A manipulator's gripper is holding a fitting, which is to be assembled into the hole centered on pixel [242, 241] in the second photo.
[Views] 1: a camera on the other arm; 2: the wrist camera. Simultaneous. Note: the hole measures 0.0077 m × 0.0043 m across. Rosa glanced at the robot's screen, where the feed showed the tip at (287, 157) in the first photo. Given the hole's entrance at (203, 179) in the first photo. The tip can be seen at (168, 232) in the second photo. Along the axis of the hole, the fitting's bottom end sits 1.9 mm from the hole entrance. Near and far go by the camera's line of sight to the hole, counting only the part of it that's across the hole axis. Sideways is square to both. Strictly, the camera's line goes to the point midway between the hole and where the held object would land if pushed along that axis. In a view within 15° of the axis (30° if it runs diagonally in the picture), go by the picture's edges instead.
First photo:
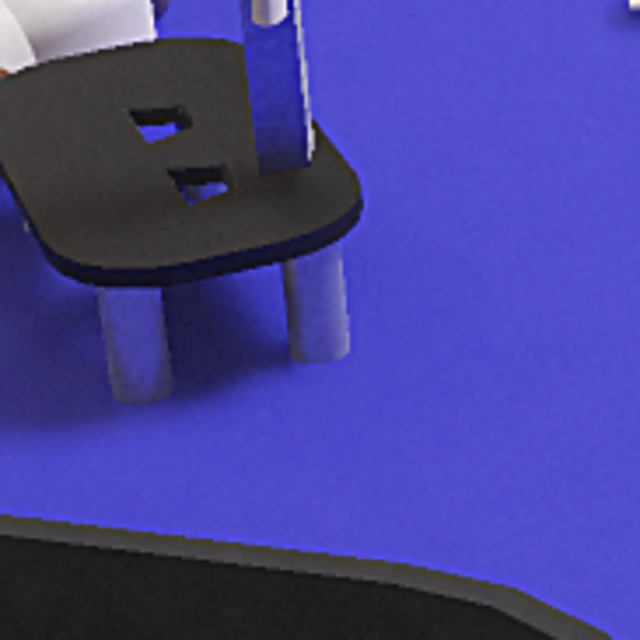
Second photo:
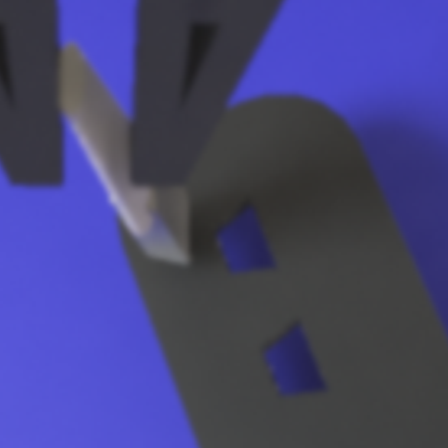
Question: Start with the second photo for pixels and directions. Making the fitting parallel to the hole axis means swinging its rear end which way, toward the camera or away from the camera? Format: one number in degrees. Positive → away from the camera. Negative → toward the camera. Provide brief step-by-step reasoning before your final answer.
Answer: If it were straight, the fitting would be seen about 23° from end-on
It's seen about 23° from end-on
Its rear end leans 23 - 23 = 0°
Answer: 0

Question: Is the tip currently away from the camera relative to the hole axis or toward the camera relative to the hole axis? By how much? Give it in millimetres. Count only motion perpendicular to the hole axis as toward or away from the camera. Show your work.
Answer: The second photo: tip at (168, 232), hole at (242, 241)
The first photo: tip at (287, 157), hole at (203, 179)
Let g be the gap along the axis, d the offset away from the second photo's camera, and s the offset to the right in the second photo
s ≈ -5.9 mm
In the second photo it looks 4.2 mm out along the axis: 0.35 g + 0.93 d + 0.06 s = 4.2
In the first photo it looks 0.9 mm out along the axis: 0.91 g - 0.38 d - 0.13 s = 0.9
Solving: g = 1.9 mm, d = 4.2 mm
Answer: Away, 4.2 mm

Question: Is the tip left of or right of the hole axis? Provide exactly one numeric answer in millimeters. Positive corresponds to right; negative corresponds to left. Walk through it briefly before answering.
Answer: Tip at (168, 232), hole at (242, 241)
Gap along the axis ≈ 1.9 mm
Pushed straight in, it lands at (172, 238)
Its miss has a component of 59.2 px left
Scale that way ≈ 10.0 px/mm
Offset = 59.2 / 10.0 = 5.9 mm
Answer: -5.9

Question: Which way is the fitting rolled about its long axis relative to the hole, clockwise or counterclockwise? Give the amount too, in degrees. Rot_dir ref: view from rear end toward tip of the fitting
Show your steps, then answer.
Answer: Across its tip, its midline runs from (148, 234) to (188, 230)
Matched to the hole, that would run from (150, 240) to (187, 223)
So it's rolled about 19° clockwise
Answer: Clockwise, 19°
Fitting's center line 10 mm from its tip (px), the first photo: (274, 38)
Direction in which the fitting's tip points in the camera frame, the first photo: [0.09, 0.80, 0.60]
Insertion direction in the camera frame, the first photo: [0.09, 0.80, 0.60]
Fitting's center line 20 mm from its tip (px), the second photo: (121, 157)
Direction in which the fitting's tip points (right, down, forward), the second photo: [0.26, 0.21, 0.94]
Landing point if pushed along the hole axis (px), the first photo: (289, 178)
